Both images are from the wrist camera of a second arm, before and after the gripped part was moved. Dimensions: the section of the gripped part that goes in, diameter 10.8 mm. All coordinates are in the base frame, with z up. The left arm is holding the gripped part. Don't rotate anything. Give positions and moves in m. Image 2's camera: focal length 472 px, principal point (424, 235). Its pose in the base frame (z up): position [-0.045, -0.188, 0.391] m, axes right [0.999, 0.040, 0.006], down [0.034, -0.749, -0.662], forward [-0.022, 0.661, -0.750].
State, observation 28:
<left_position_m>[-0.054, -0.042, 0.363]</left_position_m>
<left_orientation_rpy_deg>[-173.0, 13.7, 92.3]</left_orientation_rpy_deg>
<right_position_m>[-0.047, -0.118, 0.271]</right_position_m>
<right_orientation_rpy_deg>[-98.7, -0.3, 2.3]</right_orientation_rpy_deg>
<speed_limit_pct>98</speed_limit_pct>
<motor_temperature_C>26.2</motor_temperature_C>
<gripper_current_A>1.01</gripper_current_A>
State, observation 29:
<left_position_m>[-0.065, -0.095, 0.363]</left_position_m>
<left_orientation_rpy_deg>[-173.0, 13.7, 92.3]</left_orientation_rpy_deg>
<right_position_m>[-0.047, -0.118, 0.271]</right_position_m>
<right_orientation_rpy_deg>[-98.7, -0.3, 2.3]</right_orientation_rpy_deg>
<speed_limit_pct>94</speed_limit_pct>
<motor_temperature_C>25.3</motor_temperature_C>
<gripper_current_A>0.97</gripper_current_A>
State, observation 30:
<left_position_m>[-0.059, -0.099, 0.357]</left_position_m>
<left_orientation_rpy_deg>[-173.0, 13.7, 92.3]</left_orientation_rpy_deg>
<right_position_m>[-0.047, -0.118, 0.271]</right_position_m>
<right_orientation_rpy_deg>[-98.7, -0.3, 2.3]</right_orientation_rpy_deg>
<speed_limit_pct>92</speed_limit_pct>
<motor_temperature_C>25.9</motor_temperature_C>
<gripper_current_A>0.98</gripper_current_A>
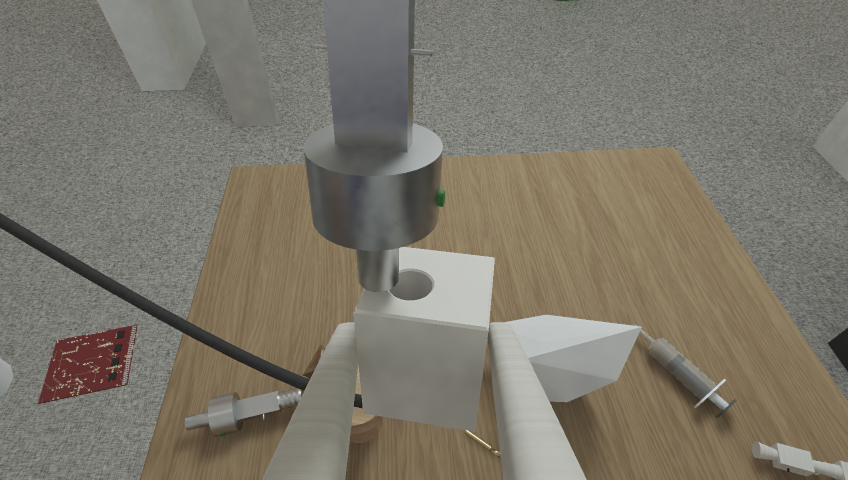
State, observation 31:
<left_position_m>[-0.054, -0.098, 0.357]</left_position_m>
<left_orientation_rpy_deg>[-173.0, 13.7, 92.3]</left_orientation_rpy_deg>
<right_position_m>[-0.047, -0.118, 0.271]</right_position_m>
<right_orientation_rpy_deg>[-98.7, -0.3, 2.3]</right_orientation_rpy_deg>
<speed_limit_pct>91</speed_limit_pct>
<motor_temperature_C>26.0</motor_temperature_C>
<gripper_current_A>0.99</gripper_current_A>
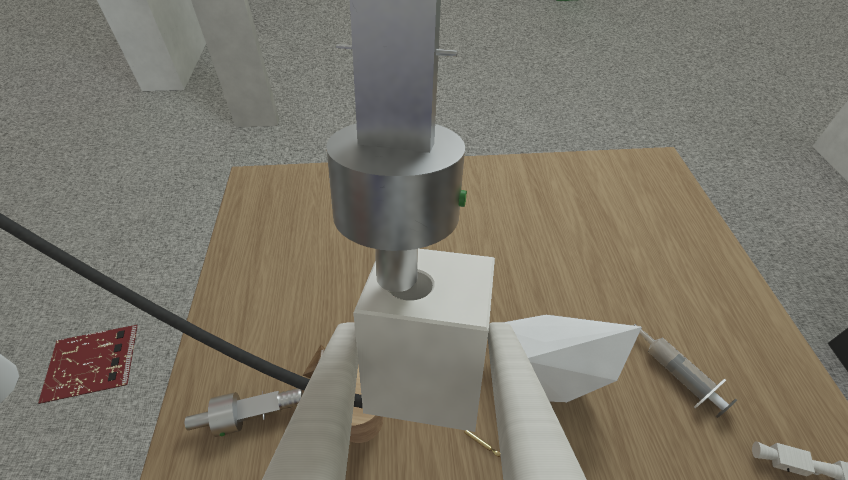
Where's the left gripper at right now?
[-0.054, -0.098, 0.357]
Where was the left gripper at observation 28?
[-0.054, -0.042, 0.363]
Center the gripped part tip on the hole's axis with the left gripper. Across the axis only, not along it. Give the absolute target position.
[-0.051, -0.095, 0.356]
